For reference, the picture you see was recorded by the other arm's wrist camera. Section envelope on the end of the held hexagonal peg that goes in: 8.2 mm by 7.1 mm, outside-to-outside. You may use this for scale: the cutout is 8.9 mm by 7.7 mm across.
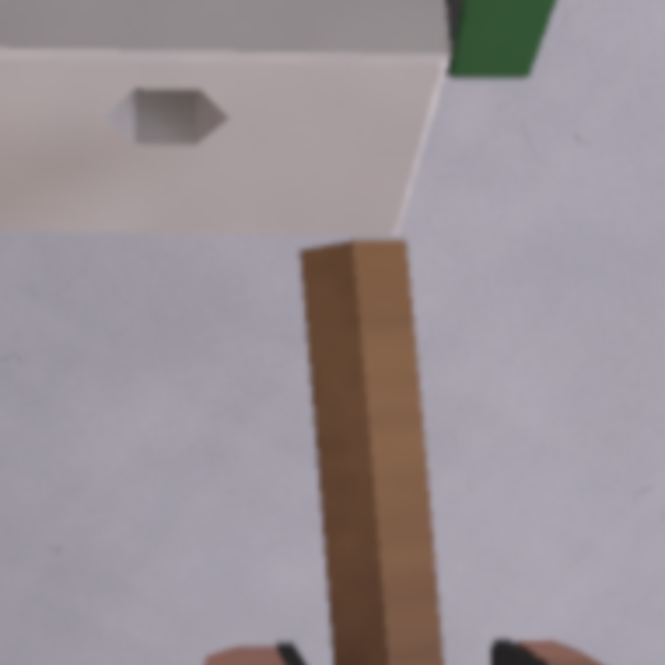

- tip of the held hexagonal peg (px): (353, 249)
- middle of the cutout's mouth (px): (166, 117)
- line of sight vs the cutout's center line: 59°
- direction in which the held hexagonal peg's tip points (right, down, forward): [-0.07, -0.96, 0.28]
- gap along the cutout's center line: 11.4 mm
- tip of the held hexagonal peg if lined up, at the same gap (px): (166, 263)
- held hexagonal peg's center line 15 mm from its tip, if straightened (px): (363, 460)
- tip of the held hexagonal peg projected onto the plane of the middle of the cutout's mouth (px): (344, 102)
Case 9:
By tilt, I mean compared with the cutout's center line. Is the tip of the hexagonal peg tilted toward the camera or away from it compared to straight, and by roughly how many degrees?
Toward the camera, 18°
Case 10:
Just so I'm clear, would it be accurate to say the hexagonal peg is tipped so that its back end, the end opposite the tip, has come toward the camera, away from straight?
No
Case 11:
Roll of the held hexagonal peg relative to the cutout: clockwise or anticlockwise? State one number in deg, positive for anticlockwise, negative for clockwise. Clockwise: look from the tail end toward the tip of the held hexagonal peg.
-22
